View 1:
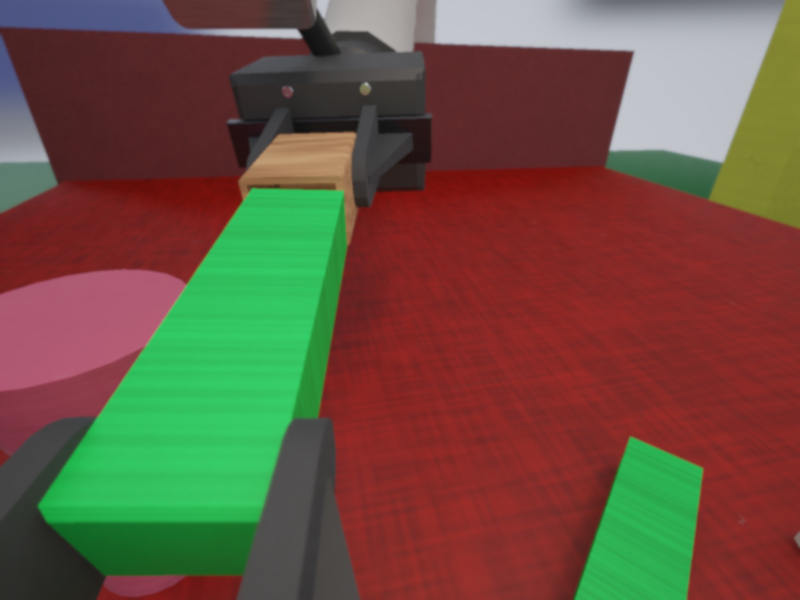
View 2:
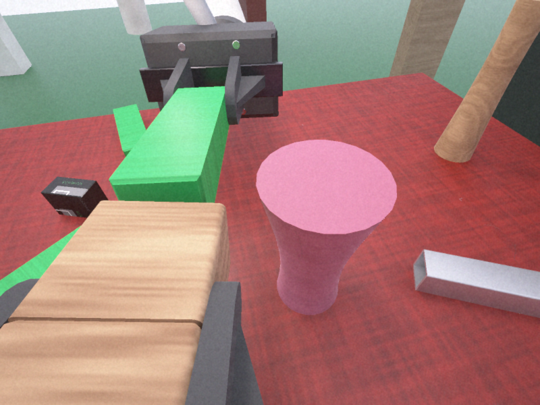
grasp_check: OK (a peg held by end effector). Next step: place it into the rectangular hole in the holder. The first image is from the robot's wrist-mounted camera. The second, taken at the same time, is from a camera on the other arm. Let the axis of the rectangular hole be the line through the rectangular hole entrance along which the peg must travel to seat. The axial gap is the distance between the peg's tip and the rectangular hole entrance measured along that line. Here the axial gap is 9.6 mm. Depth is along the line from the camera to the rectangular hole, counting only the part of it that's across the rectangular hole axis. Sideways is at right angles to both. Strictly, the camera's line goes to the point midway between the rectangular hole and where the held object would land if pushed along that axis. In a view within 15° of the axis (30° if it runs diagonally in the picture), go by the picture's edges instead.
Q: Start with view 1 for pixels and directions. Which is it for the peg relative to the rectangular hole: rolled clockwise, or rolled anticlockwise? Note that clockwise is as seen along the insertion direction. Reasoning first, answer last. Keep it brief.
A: Across its tip, its midline runs from (263, 216) to (341, 217)
Matched to the rectangular hole, that would run from (263, 218) to (341, 215)
So it's rolled about 4° clockwise
Answer: clockwise
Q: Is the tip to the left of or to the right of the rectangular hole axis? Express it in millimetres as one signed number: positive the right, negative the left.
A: +1.9
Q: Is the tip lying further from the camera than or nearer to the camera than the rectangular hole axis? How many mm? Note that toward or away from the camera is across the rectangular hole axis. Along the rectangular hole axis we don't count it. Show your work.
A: View 1: tip at (302, 217), rectangular hole at (296, 213)
View 2: tip at (162, 204), rectangular hole at (170, 236)
Let g be the gap along the axis, d the offset away from view 1's camera, and s the offset to the right in view 1
s ≈ 1.9 mm
In view 1 it looks 0.1 mm out along the axis: 0.5 g + 0.87 d - 0.01 s = 0.1
In view 2 it looks 8.0 mm out along the axis: 0.74 g - 0.36 d - 0.56 s = 8.0
Solving: g = 9.6 mm, d = -5.4 mm
Answer: nearer, 5.4 mm
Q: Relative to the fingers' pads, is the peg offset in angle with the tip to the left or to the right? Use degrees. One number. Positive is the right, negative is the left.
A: 0
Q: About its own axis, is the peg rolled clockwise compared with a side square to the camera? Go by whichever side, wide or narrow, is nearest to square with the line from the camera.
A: no
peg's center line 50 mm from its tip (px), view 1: (259, 329)
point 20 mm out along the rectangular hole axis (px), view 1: (281, 245)
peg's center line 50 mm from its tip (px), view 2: (192, 134)
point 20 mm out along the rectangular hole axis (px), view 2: (187, 194)
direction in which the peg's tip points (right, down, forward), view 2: [0.04, 0.61, -0.79]
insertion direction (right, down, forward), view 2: [0.00, 0.61, -0.79]
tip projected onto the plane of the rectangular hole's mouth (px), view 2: (151, 227)
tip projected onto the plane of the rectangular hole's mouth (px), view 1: (308, 203)
